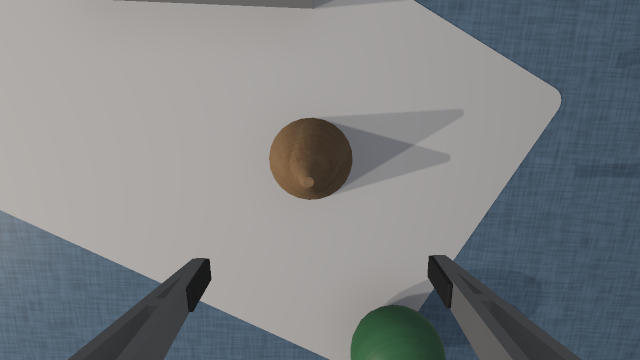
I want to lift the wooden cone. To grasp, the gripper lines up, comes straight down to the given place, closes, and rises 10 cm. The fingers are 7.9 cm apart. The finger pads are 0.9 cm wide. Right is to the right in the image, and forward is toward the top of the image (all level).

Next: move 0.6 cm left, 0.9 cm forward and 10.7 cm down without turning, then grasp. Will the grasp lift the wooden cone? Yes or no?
Yes

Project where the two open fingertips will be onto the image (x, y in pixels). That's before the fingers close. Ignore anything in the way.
(249, 176) and (369, 175)
